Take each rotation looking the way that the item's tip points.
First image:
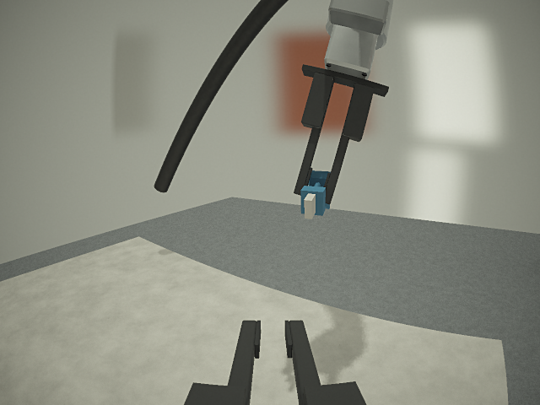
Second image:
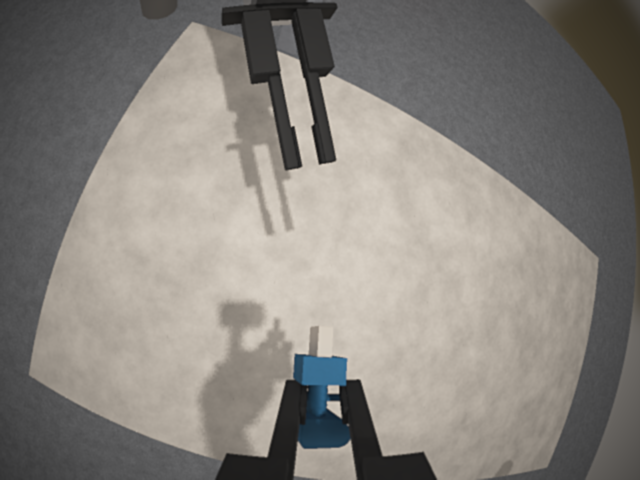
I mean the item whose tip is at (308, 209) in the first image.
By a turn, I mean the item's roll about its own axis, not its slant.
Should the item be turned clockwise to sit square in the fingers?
No
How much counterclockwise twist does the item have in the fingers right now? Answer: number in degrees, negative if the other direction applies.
-15
